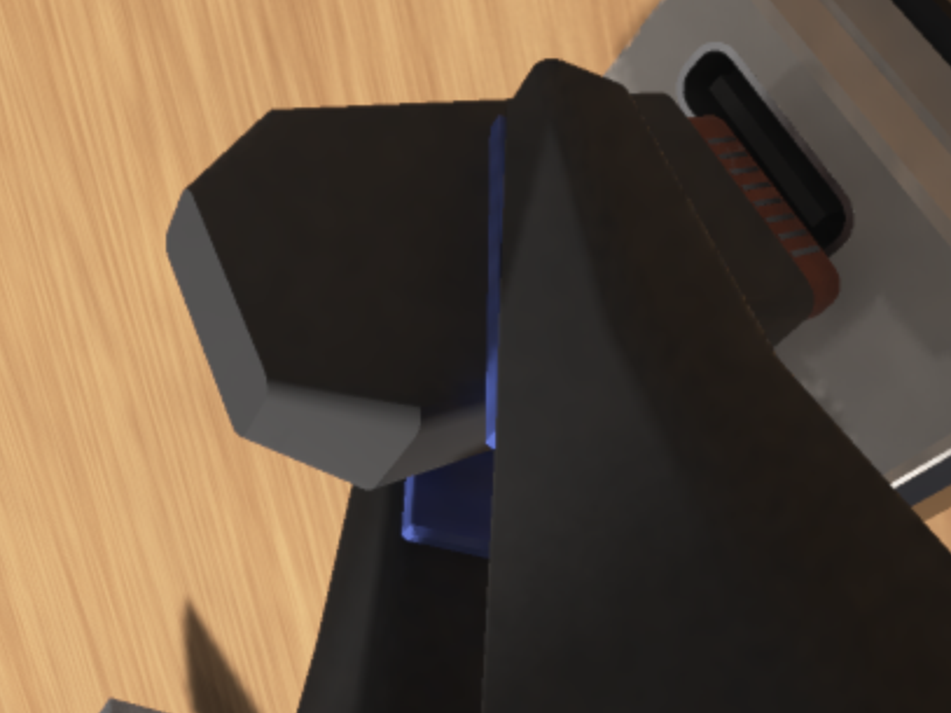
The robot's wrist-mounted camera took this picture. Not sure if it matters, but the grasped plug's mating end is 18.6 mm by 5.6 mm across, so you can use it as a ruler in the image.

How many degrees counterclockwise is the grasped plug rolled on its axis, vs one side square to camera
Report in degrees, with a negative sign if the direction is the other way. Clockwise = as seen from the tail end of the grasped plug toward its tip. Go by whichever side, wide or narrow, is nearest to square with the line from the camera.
30
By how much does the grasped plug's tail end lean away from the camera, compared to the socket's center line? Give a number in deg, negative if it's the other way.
1
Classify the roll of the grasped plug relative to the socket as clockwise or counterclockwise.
Counterclockwise
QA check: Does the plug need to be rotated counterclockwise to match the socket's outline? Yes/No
No
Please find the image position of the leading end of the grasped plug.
(758, 213)
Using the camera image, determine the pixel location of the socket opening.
(759, 149)
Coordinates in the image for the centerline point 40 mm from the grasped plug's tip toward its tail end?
(316, 291)
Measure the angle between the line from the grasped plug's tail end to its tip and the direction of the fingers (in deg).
59°
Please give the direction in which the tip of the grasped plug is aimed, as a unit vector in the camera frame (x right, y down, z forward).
[0.77, -0.08, 0.63]
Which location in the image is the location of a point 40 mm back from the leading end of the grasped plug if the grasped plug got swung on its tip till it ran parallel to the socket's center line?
(325, 313)
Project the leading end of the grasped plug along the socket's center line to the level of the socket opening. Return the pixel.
(769, 210)
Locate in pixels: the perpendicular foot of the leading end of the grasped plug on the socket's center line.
(747, 151)
